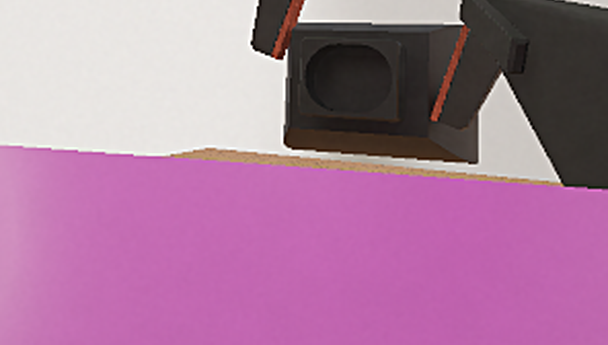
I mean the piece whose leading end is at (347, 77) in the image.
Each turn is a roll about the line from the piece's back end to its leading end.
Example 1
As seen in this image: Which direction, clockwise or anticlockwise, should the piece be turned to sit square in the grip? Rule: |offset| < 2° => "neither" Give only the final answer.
Clockwise

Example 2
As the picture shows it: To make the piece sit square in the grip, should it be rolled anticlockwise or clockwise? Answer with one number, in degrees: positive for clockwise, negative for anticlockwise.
18

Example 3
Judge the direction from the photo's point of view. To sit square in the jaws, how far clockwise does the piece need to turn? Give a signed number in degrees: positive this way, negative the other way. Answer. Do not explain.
18
